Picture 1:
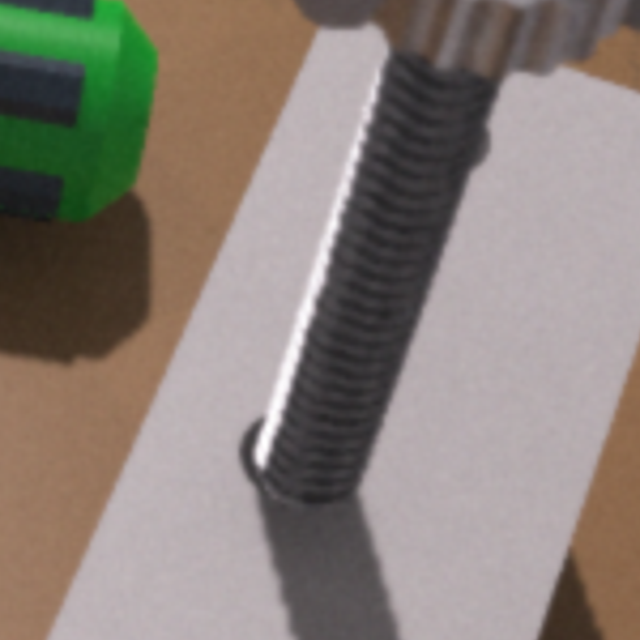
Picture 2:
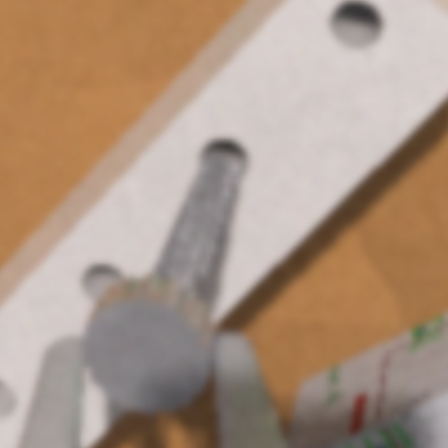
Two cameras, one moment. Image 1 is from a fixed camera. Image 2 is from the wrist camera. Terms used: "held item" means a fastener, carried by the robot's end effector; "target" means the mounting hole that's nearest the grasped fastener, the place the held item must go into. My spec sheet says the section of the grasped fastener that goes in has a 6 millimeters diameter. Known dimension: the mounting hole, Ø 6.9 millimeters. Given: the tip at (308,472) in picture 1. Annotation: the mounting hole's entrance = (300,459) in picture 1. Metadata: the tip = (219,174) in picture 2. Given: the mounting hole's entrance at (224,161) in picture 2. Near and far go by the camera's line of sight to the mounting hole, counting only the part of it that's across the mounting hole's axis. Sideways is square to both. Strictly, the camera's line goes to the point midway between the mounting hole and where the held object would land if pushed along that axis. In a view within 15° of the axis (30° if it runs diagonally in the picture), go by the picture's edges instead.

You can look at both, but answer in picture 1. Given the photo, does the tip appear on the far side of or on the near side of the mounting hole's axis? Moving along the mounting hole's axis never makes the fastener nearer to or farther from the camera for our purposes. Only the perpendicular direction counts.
Near side
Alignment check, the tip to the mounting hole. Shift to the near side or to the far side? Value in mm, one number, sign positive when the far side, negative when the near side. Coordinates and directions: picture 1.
1.6
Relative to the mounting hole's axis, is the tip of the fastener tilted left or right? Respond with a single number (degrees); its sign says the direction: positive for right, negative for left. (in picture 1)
0
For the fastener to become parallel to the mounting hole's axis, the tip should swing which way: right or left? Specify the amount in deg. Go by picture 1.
0°
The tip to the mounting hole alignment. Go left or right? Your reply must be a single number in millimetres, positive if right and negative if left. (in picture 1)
-0.6
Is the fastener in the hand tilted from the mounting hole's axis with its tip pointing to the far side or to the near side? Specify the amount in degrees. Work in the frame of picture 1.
0°
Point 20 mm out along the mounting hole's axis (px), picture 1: (378,225)
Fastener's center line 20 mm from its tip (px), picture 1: (386,237)
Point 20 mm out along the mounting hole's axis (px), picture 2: (195,230)
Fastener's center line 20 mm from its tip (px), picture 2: (190,246)
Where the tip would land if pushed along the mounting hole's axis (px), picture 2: (220,171)
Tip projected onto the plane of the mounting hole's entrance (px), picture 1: (304,483)
